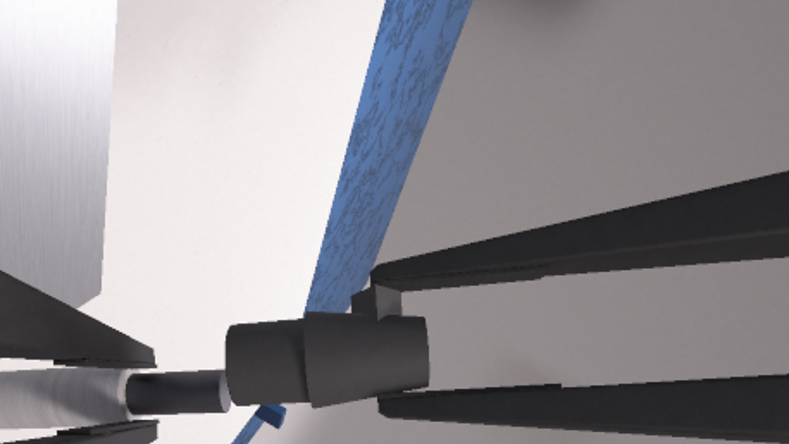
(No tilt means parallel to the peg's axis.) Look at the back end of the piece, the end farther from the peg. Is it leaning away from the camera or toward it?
Away
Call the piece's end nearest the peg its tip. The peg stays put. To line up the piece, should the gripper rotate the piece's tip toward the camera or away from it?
Rotate the tip 2.5° away from the camera.
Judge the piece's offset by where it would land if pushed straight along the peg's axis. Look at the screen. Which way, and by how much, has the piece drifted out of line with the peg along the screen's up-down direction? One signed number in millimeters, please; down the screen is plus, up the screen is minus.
-6 mm
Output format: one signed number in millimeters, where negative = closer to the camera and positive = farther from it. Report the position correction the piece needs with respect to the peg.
6
